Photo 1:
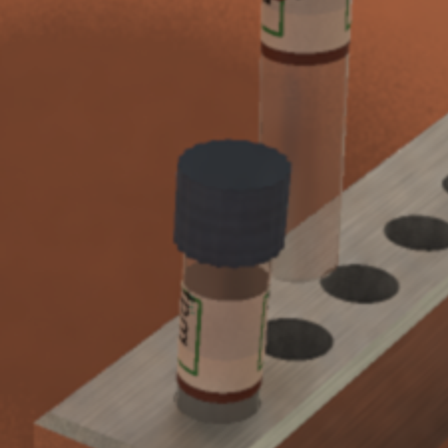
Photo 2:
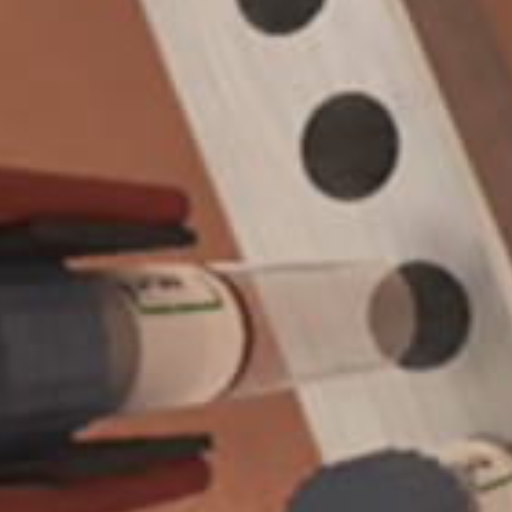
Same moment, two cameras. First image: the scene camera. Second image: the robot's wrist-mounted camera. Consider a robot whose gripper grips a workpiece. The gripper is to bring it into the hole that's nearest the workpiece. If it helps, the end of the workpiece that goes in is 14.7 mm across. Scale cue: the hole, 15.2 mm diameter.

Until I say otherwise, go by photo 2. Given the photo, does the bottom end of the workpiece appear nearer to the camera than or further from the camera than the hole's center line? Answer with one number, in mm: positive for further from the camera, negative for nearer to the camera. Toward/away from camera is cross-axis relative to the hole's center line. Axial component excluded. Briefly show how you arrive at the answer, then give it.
Photo 2: tip at (367, 316), hole at (418, 316)
Photo 1: tip at (296, 265), hole at (291, 339)
Let g be the gap along the axis, d the offset away from photo 2's camera, and s the offset downward in photo 2
s ≈ -0.6 mm
In photo 2 it looks 6.5 mm out along the axis: 0.38 g + 0.93 d = 6.5
In photo 1 it looks 12.9 mm out along the axis: 0.86 g + 0.37 d - 0.35 s = 12.9
Solving: g = 14.3 mm, d = 1.2 mm
Answer: 1.2

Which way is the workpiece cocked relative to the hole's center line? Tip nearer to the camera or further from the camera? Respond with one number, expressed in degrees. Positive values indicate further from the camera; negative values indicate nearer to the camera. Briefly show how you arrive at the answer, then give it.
If it were straight, the workpiece would be seen about 24° from end-on
It's seen about 28° from end-on
Its tail end leans 28 - 24 = 4° further from the camera, so its tip points nearer to the camera
Answer: -4

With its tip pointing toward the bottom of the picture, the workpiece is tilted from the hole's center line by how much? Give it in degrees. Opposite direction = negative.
-1

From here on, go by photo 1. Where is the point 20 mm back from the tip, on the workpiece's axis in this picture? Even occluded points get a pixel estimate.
(300, 160)

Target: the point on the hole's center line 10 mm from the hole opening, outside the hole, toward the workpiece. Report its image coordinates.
(296, 290)

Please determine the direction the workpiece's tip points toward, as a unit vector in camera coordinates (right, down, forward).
[0.04, 0.82, 0.57]

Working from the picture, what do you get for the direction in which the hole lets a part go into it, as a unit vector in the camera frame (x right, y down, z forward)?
[0.00, 0.79, 0.61]

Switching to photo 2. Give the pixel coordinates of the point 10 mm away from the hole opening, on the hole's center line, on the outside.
(389, 319)

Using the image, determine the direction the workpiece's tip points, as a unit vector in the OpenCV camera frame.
[0.51, -0.10, 0.86]

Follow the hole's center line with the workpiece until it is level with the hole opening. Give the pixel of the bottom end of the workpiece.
(410, 312)

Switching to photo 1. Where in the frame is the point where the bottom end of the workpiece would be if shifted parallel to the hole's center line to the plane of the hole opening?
(290, 335)
